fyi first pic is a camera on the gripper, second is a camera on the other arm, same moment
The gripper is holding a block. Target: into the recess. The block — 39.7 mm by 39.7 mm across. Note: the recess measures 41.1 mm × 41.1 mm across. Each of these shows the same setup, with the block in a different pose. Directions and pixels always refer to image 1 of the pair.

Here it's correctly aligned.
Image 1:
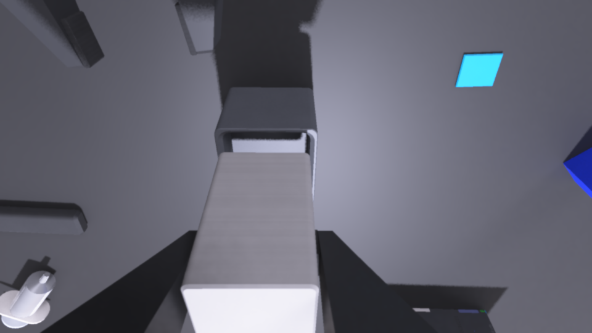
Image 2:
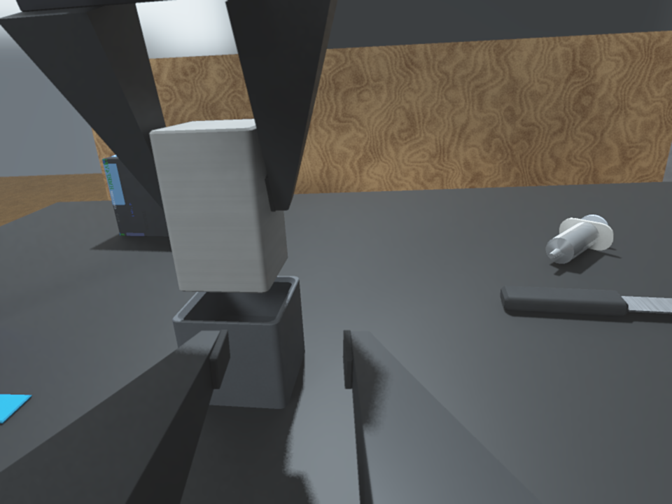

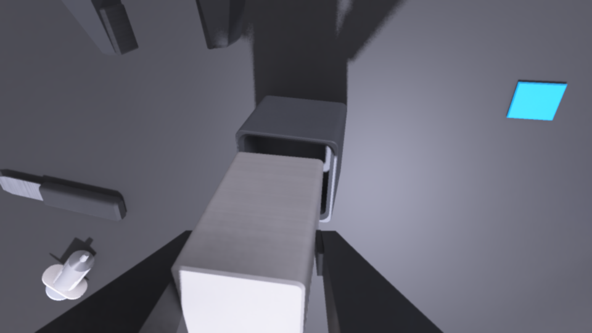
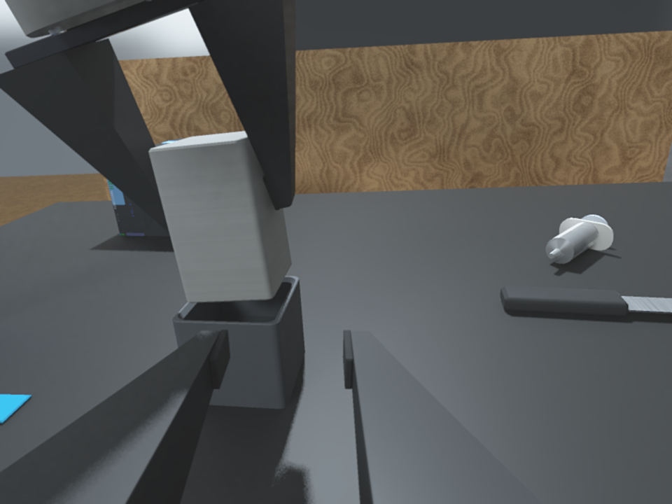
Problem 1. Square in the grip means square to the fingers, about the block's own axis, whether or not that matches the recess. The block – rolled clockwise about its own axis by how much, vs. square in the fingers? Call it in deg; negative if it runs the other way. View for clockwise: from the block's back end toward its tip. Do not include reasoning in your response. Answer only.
0.5

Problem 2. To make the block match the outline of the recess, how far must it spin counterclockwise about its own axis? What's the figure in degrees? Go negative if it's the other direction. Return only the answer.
0.0

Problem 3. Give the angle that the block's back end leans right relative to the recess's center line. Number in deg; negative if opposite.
3.7
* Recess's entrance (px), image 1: (285, 179)
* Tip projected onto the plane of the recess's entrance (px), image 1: (282, 182)
